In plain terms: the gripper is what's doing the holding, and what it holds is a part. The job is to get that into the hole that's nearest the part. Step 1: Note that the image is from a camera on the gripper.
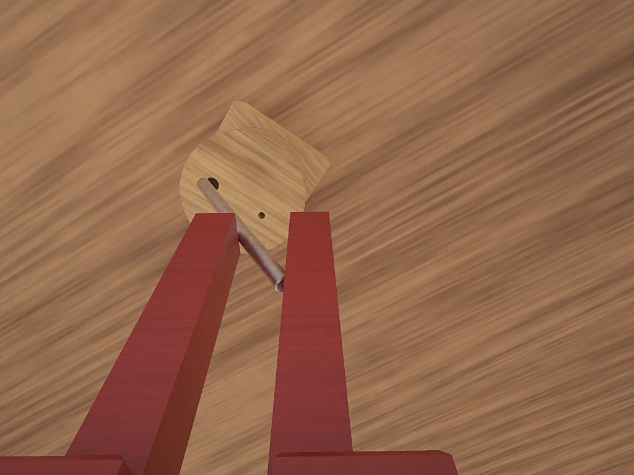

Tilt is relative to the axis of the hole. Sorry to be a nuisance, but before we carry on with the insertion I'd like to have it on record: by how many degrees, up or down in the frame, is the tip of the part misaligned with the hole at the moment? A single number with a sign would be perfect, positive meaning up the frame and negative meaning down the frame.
+12°

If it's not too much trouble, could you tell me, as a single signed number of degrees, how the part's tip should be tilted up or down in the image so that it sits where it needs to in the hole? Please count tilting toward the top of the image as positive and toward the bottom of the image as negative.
-12°

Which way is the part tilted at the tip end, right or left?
Left

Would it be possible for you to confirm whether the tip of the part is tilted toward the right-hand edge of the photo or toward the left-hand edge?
It is tilted toward the left-hand edge.

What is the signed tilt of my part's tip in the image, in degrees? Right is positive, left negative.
-30°

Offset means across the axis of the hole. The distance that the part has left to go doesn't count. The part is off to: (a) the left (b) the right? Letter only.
b

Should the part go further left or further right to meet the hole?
left

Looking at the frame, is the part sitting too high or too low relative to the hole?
Too high

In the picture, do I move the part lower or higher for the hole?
Move it lower in the picture.
